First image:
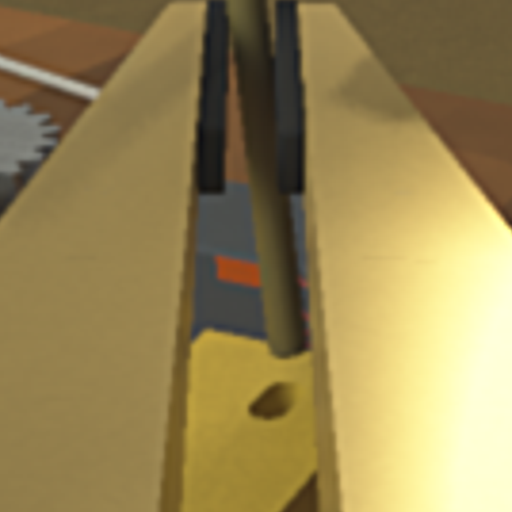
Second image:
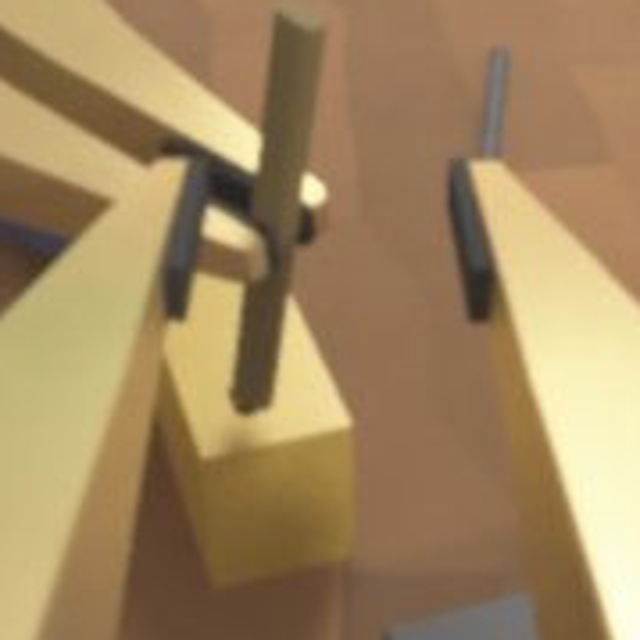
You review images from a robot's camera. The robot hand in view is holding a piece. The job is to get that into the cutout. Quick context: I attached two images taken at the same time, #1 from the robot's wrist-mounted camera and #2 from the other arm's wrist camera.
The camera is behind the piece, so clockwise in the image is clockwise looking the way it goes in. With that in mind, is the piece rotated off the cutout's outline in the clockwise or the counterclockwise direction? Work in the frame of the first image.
It's rotated off in the counterclockwise direction.
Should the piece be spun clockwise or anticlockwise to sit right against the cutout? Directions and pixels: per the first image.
clockwise
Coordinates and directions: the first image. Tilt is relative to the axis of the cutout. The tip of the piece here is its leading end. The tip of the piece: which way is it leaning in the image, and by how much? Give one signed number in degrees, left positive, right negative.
-4°
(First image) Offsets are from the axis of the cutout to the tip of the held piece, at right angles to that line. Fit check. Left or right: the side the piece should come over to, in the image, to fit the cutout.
Left
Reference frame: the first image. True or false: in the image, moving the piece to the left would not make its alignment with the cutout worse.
True
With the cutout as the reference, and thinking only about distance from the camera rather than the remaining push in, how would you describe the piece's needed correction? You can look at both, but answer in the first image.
Closer to the camera
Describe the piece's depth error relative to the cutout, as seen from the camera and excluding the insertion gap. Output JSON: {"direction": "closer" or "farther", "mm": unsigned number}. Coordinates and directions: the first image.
{"direction": "farther", "mm": 3.6}
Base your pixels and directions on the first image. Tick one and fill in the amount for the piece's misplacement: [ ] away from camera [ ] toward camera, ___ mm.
Away from camera, 3.6 mm
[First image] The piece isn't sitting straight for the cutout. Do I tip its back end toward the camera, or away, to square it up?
Toward
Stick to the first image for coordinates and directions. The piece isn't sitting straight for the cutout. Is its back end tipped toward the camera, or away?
Away
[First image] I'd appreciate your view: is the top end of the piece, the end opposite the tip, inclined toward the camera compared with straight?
No
